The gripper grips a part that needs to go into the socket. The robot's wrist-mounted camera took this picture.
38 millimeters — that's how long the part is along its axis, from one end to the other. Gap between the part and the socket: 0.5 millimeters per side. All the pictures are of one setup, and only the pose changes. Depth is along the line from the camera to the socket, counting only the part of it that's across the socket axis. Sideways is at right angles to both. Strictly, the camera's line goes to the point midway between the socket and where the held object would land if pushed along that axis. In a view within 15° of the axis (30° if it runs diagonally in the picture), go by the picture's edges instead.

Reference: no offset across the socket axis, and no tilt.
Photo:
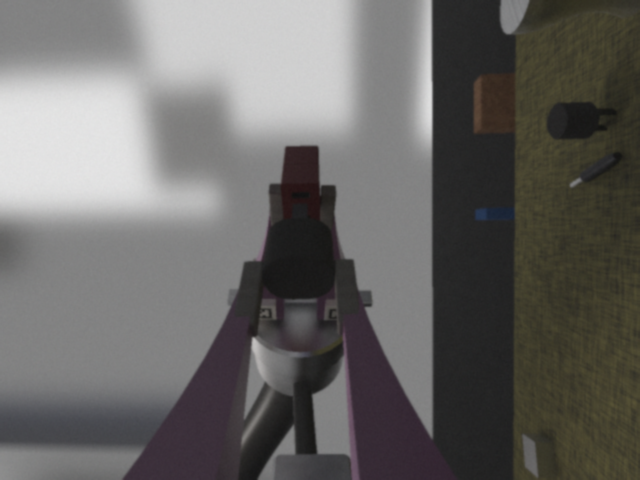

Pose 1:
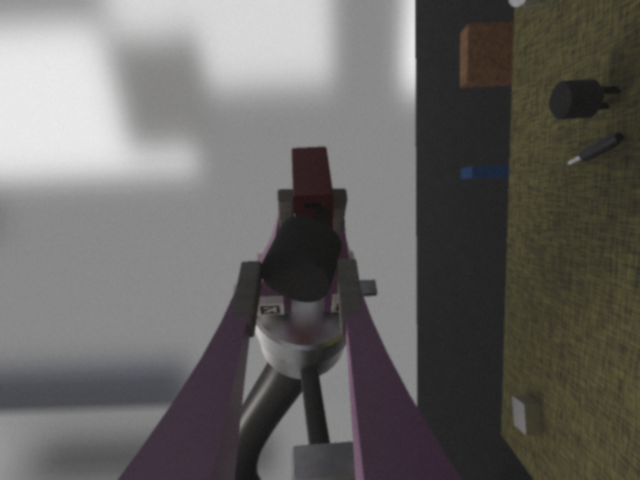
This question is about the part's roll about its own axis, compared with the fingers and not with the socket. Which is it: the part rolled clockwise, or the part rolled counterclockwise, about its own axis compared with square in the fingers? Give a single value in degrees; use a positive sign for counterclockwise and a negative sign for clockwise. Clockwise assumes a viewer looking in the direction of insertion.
-25
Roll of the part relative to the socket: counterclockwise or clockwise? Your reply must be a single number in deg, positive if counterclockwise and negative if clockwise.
-24
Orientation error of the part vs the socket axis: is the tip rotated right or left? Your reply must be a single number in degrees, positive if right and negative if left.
+16
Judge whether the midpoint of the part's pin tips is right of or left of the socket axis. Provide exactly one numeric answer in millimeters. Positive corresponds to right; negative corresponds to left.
+1.8
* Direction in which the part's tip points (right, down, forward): [0.22, -0.62, 0.75]
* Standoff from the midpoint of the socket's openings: 1.6 mm

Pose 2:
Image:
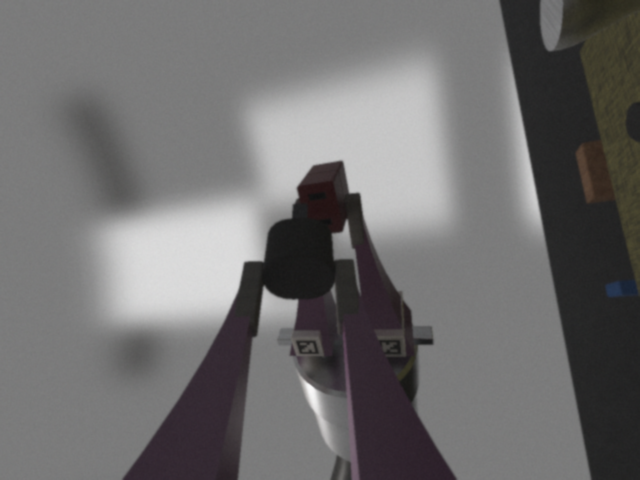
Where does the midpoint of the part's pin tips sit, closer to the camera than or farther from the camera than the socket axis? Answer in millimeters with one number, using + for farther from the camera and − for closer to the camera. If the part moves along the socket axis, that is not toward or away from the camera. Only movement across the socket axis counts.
+3.7
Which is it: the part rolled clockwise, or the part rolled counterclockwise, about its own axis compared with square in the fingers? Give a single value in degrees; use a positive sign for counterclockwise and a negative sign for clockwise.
0
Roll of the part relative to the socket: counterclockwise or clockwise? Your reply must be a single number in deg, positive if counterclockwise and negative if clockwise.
-13
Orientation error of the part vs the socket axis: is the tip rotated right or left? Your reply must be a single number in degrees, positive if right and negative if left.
-16
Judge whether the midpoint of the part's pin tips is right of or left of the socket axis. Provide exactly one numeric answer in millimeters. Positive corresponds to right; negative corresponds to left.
-6.1
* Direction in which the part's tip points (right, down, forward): [-0.02, -0.66, 0.75]
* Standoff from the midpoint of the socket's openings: 8.0 mm

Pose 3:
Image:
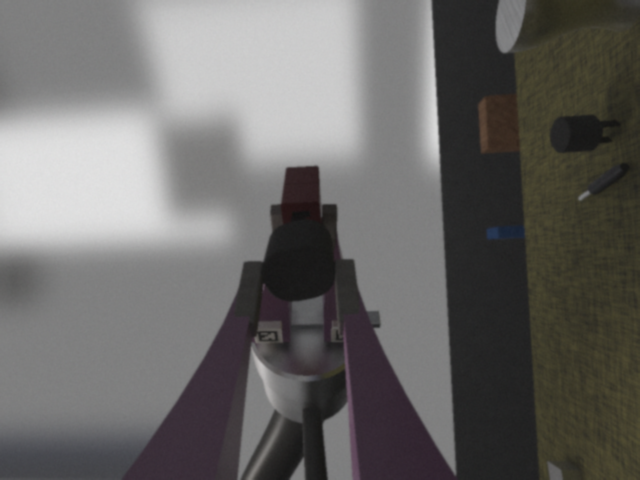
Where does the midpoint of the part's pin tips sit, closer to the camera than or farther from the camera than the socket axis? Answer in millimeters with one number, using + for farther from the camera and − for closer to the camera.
0.0
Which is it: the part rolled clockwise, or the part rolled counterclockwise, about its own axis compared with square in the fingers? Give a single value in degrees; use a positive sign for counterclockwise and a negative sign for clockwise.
+13
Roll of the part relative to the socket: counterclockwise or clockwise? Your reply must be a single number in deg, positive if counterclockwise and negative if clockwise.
+11
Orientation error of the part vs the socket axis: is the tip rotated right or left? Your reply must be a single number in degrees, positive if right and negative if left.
+1
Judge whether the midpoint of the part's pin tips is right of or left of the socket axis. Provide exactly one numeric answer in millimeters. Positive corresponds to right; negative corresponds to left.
+0.2
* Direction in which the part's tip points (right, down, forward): [0.00, -0.49, 0.87]
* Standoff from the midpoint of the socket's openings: 1.8 mm

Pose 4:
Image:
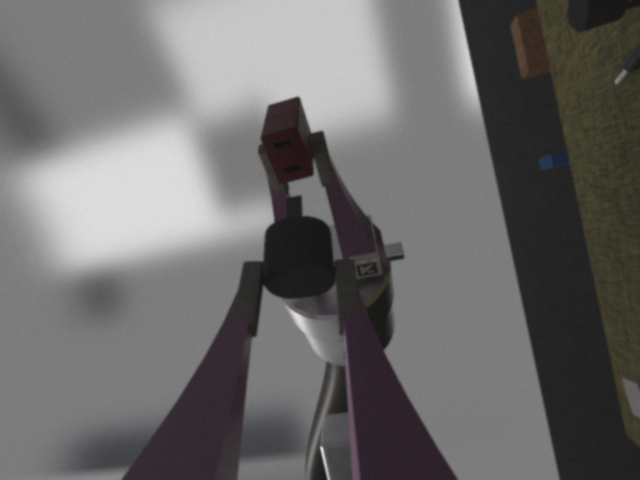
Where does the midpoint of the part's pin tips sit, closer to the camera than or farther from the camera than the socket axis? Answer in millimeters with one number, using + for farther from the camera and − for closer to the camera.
+12.2
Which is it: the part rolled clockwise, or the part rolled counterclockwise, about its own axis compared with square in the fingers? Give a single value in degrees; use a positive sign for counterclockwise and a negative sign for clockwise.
+11
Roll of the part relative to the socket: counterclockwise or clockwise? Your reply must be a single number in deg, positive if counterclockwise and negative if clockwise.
-4
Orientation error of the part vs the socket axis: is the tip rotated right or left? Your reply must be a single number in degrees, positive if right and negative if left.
-3
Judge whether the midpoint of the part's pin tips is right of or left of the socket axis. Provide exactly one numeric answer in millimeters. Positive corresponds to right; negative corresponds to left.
+5.8
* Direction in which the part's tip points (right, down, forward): [-0.05, -0.78, 0.62]
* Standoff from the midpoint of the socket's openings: 20.4 mm

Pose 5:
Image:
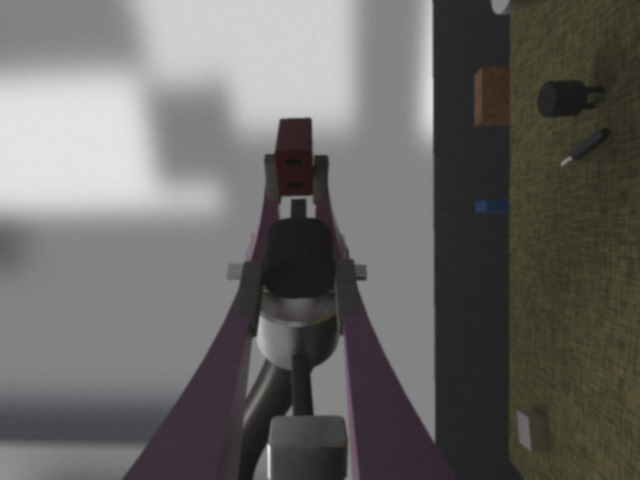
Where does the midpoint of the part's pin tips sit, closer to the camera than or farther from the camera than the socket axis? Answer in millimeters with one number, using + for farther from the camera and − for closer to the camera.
+3.1
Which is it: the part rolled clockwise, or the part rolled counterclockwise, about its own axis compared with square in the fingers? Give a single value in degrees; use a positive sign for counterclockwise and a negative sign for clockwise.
0
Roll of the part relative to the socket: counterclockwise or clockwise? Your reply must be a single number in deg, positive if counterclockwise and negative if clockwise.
0
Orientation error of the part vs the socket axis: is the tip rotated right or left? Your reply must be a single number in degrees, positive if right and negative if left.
-1
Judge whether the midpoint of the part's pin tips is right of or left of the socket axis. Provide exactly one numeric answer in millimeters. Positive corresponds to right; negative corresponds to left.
+3.0
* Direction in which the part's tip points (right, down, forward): [-0.03, -0.74, 0.67]
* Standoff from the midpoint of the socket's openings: 24.5 mm

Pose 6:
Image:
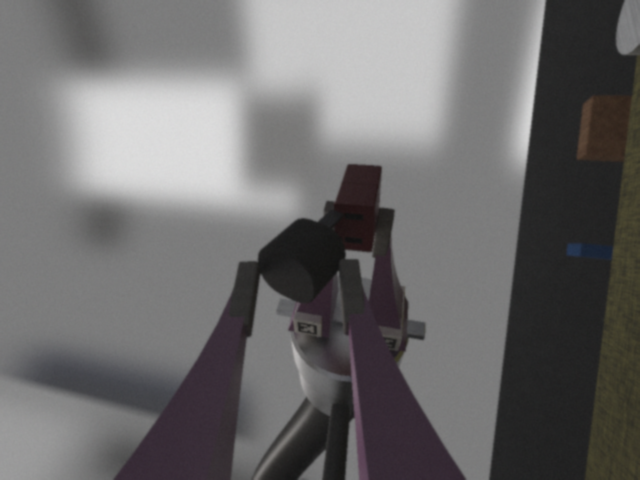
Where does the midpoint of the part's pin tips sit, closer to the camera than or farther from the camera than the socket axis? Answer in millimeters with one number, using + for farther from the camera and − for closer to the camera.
-0.9
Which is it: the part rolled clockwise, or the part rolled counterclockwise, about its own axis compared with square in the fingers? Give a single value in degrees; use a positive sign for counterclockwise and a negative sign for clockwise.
-1
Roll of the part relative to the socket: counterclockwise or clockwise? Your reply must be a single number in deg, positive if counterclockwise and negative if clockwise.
-2
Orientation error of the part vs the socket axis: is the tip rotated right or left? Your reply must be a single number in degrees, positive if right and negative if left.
+20
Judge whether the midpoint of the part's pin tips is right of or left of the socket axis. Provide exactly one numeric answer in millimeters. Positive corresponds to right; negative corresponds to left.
-7.1
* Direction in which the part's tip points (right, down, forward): [0.54, -0.53, 0.65]
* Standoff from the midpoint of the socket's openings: 1.2 mm

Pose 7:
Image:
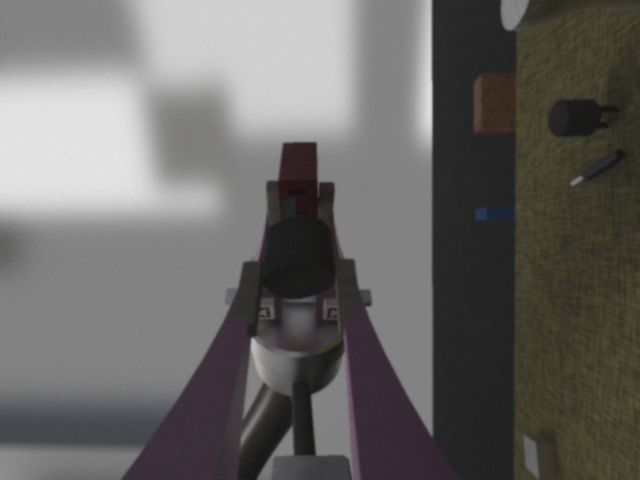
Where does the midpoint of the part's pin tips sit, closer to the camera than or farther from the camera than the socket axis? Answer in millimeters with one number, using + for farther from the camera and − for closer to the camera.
-2.6
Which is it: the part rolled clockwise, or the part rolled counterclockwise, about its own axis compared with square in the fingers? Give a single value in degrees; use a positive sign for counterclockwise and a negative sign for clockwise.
+27
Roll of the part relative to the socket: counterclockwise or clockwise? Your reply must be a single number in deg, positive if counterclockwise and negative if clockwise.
+27
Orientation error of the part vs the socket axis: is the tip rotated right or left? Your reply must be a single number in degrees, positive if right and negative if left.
-3
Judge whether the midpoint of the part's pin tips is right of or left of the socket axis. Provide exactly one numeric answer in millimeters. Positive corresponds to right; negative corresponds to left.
-0.4
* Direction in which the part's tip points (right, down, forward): [-0.05, -0.78, 0.62]
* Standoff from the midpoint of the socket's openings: 6.2 mm
